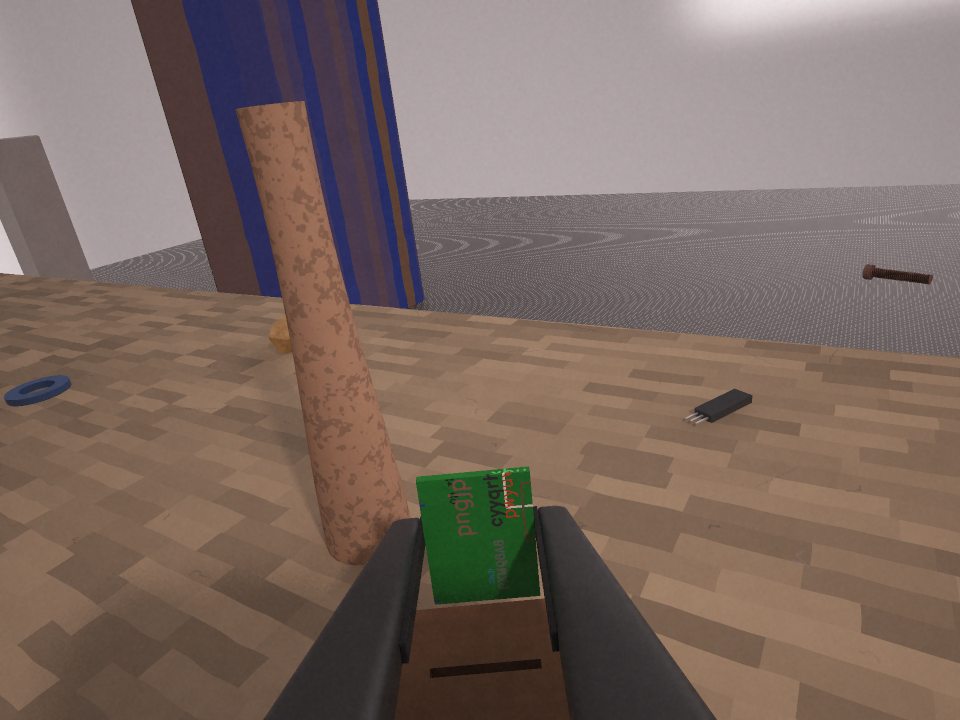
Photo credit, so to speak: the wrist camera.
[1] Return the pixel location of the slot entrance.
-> (485, 668)
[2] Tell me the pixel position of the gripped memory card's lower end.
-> (487, 597)
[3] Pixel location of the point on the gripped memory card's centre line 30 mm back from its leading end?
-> (473, 481)
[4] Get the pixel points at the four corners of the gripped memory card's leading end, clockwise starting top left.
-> (435, 598), (539, 590), (540, 596), (434, 605)
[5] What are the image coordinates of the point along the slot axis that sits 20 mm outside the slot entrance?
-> (474, 598)
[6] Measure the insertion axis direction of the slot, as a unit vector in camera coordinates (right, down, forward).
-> [0.11, 0.91, 0.39]
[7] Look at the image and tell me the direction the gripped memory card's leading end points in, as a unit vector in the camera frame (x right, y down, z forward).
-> [0.10, 0.94, 0.32]
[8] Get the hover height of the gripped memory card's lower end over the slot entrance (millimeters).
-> 9.0 mm
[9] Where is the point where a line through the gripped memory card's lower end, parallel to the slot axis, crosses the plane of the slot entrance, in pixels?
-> (491, 626)
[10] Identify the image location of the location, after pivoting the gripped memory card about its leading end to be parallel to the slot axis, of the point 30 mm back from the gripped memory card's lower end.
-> (471, 488)
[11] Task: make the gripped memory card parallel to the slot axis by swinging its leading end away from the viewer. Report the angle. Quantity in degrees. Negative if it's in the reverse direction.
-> 5
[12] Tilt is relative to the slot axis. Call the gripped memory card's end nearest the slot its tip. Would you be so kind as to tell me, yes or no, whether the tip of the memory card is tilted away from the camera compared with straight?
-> No
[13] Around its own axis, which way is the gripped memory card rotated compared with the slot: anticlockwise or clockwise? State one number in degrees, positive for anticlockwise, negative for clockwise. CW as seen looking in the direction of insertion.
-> 0
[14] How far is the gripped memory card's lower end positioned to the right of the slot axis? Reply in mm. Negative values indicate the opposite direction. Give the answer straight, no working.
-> 2.8
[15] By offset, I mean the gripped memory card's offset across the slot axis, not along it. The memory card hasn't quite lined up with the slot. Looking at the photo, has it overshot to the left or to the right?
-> It has overshot to the right.
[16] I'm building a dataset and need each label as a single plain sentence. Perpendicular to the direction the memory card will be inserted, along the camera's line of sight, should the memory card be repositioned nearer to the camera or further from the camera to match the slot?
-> It should be repositioned nearer to the camera.
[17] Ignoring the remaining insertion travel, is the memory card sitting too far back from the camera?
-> Yes.
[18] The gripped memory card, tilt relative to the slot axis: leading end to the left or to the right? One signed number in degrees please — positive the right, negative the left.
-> -1
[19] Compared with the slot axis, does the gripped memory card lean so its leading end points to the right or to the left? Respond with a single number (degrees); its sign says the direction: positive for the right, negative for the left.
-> -1
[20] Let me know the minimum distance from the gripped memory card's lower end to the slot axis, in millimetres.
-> 11.1 mm
